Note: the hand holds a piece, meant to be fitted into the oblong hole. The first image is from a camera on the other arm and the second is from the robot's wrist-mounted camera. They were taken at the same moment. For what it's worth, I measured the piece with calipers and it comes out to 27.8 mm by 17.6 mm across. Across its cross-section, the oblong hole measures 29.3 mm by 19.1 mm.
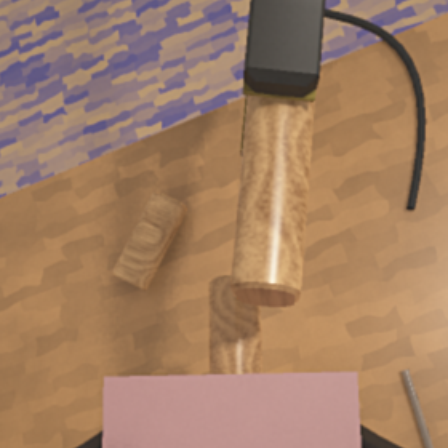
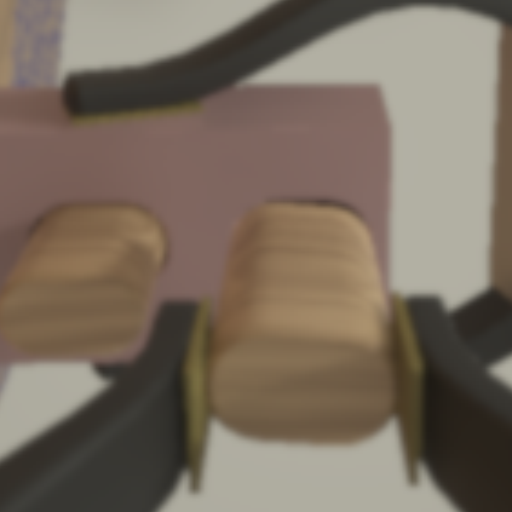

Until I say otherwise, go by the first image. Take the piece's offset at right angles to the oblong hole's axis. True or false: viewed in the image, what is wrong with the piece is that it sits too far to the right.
True

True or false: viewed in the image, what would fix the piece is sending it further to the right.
False

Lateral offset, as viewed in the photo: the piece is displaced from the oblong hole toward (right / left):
Right

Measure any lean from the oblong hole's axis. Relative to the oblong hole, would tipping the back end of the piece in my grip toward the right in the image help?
No
